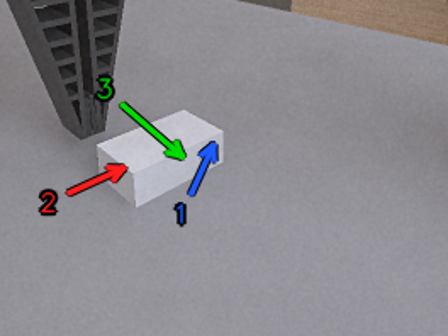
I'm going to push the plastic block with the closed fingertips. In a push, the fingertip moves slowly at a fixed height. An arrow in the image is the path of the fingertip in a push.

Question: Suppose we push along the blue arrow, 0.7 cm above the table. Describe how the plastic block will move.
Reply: It slides, and turns counterclockwise by about 20° (seen from above).
